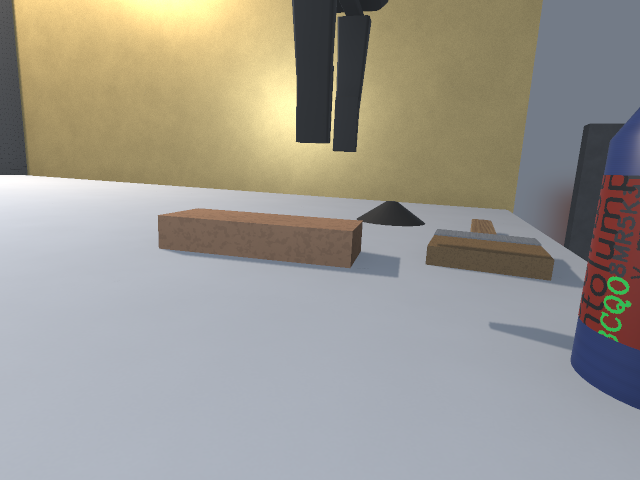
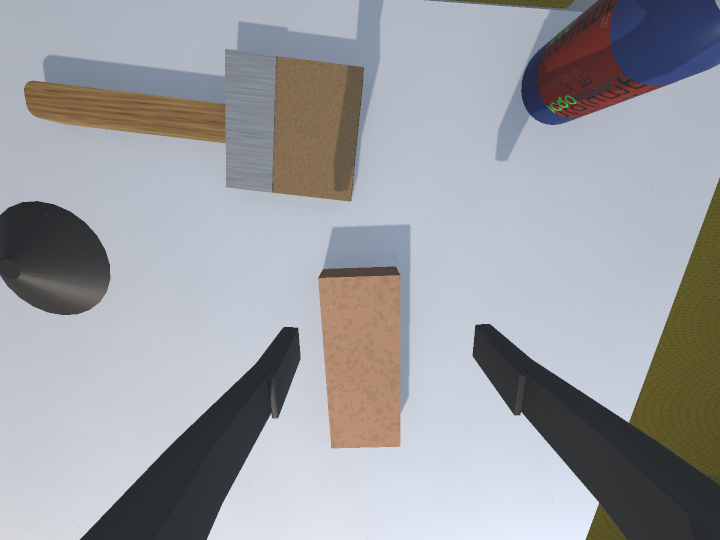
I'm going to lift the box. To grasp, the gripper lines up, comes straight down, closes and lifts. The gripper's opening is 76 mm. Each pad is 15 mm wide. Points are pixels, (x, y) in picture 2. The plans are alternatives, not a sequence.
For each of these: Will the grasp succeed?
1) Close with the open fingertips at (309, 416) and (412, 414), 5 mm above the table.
Yes
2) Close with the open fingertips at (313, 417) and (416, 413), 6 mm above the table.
Yes
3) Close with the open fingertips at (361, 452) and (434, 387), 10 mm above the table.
No
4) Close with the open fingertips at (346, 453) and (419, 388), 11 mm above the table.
No
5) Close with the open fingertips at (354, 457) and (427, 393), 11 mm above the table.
No
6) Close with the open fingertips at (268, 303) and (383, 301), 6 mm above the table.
No
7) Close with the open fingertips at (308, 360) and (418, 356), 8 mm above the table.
Yes
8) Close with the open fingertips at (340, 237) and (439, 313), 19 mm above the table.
No
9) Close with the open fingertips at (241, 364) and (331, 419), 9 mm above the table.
No
